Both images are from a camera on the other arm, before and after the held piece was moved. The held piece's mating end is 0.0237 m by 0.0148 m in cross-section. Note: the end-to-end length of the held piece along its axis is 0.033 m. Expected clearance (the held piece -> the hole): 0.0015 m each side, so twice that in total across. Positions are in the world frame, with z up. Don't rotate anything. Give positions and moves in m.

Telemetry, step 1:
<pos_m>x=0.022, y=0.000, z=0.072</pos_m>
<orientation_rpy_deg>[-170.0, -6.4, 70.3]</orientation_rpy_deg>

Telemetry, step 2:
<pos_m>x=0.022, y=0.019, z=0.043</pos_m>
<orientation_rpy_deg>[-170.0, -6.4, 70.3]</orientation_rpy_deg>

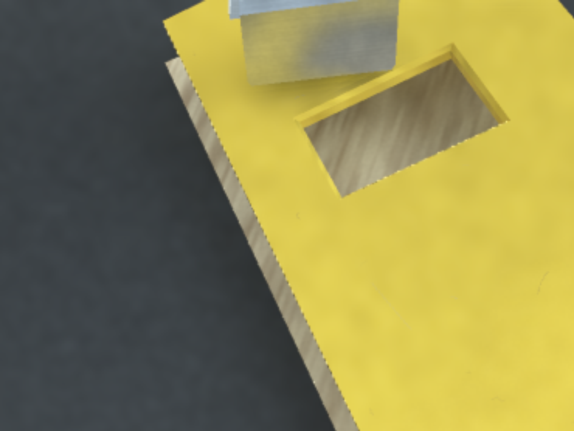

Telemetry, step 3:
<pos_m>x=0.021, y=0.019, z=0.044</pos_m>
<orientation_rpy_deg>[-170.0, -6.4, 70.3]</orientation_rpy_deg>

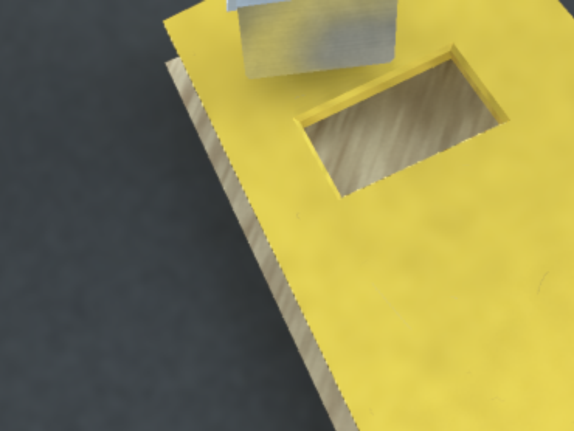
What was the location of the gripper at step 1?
x=0.022, y=0.000, z=0.072
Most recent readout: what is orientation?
[-170.0, -6.4, 70.3]
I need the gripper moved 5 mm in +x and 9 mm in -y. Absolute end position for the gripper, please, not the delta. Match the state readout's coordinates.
x=0.026, y=0.010, z=0.044
